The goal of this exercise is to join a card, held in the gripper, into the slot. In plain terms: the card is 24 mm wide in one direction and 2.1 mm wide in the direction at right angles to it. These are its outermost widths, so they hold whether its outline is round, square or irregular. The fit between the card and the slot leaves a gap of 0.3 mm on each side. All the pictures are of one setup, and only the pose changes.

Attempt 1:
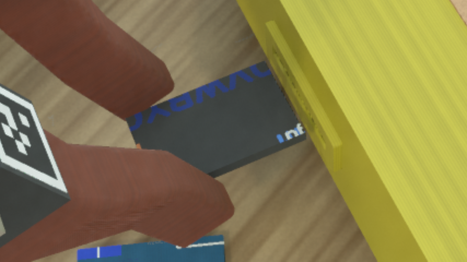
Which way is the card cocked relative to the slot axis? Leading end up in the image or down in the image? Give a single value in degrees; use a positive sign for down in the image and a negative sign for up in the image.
0
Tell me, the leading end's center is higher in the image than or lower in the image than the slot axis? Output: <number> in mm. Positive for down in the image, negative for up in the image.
-1

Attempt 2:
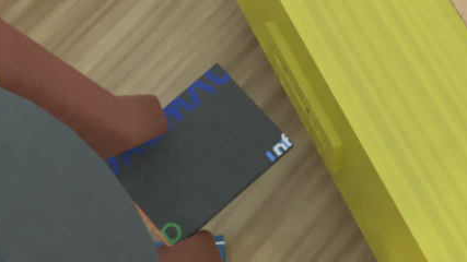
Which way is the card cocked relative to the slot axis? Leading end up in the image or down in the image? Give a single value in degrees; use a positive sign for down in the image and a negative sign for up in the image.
-19
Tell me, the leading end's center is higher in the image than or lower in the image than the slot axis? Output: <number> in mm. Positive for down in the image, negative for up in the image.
-2

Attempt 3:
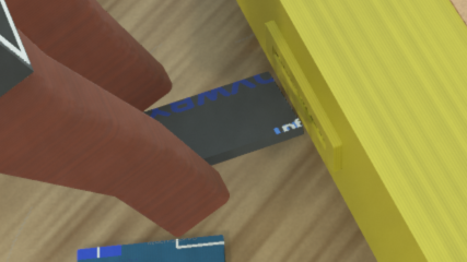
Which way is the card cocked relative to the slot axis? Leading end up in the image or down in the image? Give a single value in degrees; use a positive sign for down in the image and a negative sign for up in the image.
4
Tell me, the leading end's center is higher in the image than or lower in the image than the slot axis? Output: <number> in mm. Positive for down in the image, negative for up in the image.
0

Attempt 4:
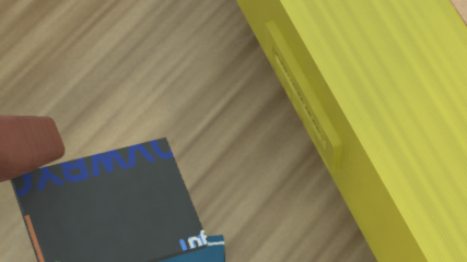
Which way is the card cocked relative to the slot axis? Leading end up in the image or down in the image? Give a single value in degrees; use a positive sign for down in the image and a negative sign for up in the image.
8
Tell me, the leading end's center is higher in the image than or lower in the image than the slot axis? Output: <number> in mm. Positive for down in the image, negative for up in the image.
9

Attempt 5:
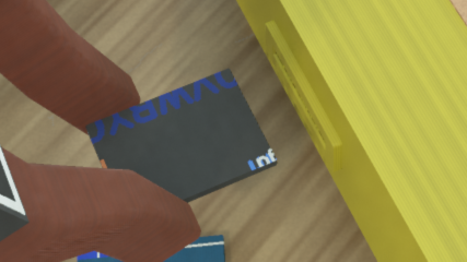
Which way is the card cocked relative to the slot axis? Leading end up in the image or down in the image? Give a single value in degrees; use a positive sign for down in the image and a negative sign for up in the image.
0
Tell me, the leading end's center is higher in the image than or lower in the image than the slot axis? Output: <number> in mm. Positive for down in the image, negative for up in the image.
0

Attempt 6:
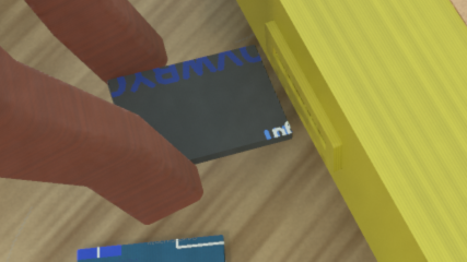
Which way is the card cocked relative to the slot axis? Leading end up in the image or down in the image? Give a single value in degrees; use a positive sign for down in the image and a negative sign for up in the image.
8
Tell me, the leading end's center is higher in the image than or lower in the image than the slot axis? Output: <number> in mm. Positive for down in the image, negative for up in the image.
-3

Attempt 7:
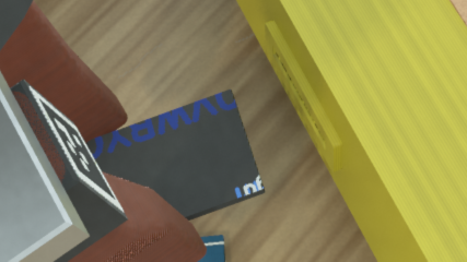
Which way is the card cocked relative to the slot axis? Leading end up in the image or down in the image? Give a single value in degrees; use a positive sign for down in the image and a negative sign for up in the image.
3
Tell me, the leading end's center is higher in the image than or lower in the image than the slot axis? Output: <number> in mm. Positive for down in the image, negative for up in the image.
4

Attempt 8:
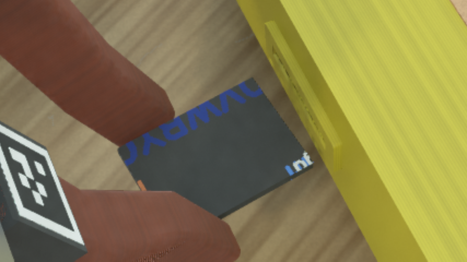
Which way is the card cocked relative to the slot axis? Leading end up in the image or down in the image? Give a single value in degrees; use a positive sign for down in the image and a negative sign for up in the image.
-6
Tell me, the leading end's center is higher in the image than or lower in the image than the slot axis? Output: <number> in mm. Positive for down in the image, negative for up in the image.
3
